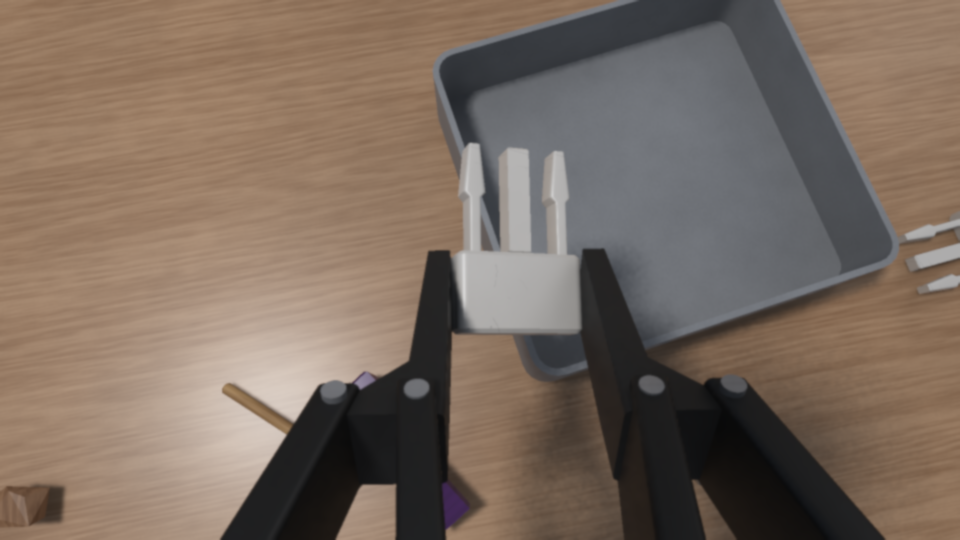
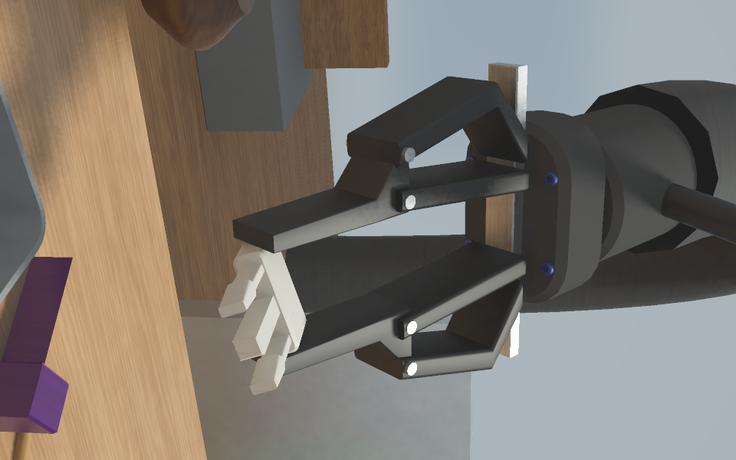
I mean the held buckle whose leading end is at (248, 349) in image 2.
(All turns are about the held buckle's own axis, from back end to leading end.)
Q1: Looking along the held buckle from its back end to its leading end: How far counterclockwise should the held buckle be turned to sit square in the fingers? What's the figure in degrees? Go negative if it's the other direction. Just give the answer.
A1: 17
